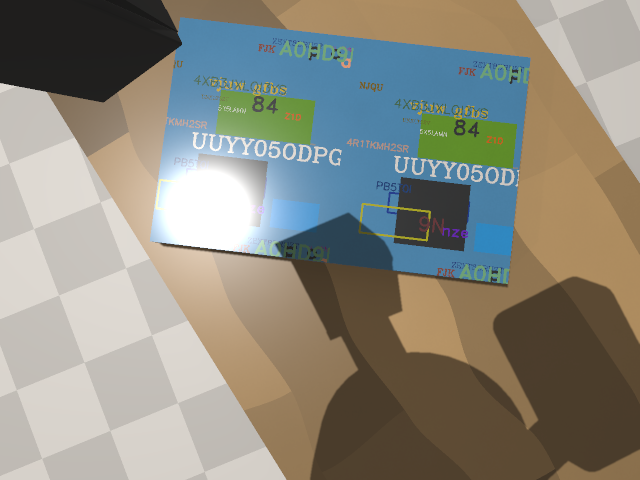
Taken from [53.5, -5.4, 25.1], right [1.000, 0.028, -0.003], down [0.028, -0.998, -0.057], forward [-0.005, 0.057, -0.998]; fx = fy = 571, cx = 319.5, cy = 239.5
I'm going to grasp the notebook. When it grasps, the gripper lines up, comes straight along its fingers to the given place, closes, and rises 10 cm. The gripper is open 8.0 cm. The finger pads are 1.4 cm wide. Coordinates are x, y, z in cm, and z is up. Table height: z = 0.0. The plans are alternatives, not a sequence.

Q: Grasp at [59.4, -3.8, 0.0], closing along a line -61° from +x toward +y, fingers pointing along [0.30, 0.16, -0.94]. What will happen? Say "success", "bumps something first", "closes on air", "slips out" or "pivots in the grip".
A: bumps something first

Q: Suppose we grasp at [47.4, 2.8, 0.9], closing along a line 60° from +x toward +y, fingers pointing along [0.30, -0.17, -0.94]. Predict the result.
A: It slips out as the fingers close.
